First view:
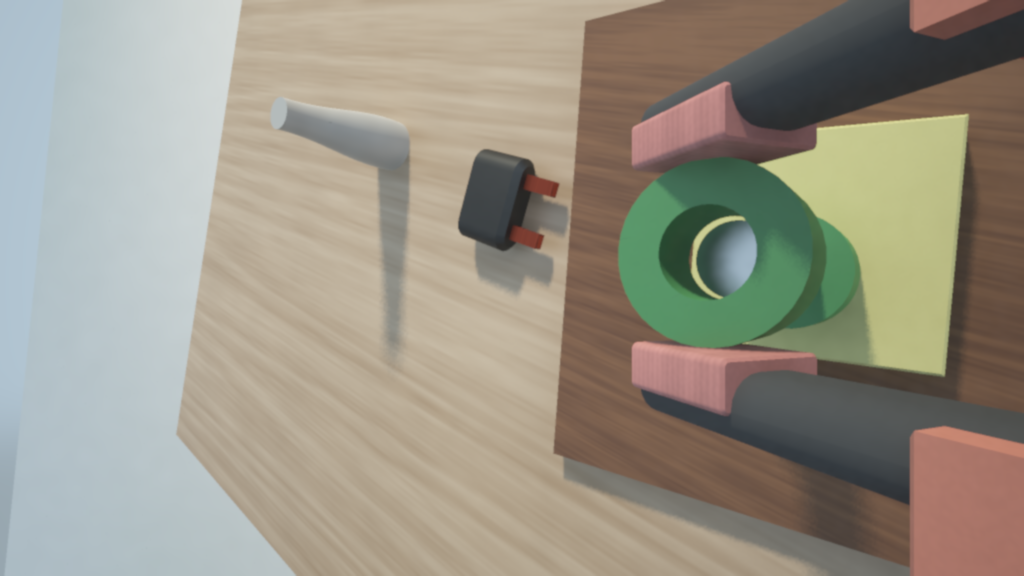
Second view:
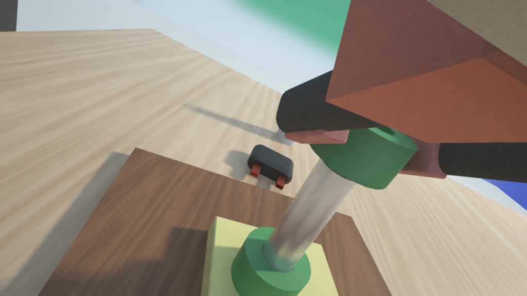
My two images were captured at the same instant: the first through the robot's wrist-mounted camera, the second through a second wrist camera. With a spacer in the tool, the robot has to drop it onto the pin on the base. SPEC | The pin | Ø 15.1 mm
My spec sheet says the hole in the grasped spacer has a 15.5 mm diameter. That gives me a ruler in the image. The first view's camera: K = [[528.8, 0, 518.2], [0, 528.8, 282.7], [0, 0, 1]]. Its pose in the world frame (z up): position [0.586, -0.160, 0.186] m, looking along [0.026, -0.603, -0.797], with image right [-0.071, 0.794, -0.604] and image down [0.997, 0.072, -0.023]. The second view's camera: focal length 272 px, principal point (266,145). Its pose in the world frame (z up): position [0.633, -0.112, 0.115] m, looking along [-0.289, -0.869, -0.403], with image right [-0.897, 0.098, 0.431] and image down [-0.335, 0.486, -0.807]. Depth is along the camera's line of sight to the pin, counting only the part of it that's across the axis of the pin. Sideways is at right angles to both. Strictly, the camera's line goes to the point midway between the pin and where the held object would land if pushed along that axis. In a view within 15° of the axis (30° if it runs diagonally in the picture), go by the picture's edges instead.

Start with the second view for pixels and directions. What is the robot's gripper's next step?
It's lined up and straight, so slide it straight on.
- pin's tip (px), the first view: (735,259)
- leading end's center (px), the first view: (731,258)
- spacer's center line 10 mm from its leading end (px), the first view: (715,254)
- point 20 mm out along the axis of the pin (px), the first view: (700,252)
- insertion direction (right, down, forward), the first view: [0.60, 0.02, 0.80]
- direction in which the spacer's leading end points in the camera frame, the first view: [0.60, 0.03, 0.80]
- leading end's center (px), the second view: (346,159)
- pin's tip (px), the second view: (340,167)
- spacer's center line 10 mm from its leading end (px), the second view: (363,135)
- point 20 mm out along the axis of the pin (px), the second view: (374,118)
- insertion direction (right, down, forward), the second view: [-0.43, 0.81, 0.40]
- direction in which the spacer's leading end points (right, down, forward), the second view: [-0.44, 0.80, 0.41]
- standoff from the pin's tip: 3.6 mm
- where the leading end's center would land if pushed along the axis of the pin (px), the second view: (340,167)
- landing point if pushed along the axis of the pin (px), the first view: (736,259)
